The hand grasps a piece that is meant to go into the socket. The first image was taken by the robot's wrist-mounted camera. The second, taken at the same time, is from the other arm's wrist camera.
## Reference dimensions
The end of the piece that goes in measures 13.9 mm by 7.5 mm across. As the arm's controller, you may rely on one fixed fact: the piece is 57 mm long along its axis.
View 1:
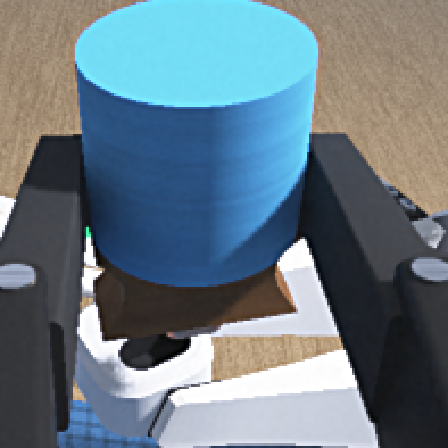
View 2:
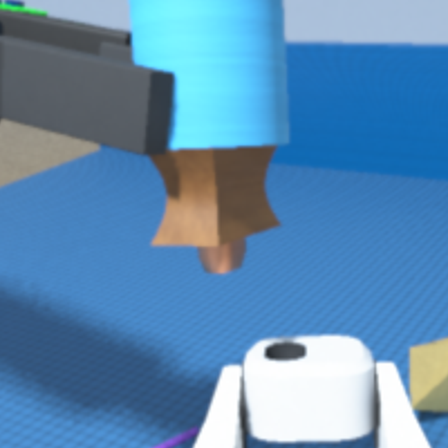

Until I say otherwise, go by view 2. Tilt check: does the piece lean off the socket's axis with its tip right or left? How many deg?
Right, 1°
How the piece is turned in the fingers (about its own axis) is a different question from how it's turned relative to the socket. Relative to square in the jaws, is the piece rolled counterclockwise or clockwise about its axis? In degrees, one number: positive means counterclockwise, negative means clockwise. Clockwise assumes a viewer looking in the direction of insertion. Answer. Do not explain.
9
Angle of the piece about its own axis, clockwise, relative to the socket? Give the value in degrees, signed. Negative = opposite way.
19
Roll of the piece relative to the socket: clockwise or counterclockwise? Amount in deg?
Clockwise, 19°
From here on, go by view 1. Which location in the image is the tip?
(192, 324)
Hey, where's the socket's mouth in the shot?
(155, 346)
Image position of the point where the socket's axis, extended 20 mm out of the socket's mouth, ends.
(153, 278)
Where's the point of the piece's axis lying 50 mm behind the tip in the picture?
(196, 86)
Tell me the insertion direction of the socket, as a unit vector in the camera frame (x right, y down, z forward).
[0.07, 0.76, 0.64]
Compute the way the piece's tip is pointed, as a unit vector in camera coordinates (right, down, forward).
[0.07, 0.75, 0.65]
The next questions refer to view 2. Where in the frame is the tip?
(223, 269)
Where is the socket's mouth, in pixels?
(285, 351)
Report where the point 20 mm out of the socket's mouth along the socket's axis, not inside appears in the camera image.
(282, 260)
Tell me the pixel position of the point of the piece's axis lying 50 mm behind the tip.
(208, 20)
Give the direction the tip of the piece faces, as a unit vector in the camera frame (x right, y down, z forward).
[0.04, 0.97, 0.22]
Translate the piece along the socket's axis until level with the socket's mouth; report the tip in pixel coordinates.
(227, 353)
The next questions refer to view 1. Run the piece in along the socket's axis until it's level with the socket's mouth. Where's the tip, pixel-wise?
(190, 387)
